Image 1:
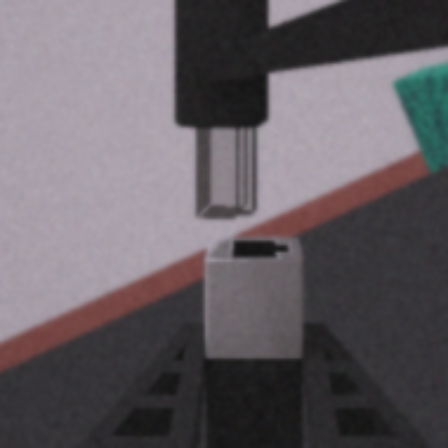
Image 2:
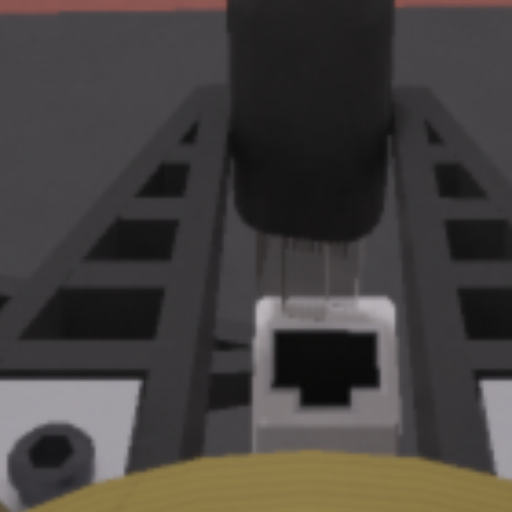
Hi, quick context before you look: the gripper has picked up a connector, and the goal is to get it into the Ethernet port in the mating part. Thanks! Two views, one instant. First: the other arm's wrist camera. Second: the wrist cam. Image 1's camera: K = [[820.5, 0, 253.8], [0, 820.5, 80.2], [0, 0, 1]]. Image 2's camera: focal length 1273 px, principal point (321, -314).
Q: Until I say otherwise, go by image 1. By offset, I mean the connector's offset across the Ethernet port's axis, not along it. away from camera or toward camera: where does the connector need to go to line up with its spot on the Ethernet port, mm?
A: away from camera, 1.6 mm
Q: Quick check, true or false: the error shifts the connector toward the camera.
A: True
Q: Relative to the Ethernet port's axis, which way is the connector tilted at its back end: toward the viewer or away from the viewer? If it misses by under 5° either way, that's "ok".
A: ok
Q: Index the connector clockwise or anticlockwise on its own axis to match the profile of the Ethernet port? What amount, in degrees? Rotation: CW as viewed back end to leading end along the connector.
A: Anticlockwise, 9.2°
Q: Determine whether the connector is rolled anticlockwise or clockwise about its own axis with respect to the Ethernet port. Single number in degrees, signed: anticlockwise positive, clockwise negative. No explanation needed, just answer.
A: -9.2
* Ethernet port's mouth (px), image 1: (254, 248)
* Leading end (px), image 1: (222, 212)
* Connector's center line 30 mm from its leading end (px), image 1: (222, 34)
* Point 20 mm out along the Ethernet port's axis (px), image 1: (254, 132)
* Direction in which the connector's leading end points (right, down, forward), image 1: [0.00, 1.00, 0.05]
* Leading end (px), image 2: (311, 279)
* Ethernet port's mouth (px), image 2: (325, 358)
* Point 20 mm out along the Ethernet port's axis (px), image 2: (327, 238)
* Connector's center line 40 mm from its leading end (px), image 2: (312, 16)
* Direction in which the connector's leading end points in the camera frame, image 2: [-0.01, 0.89, 0.45]
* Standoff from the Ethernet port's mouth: 6.7 mm
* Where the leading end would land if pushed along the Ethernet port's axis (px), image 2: (311, 317)
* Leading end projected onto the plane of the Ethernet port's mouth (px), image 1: (222, 251)
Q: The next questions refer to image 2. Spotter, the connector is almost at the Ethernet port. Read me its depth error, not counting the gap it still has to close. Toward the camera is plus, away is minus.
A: -5.4 mm
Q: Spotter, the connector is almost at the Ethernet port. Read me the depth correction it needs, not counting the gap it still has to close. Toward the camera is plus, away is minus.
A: +5.4 mm
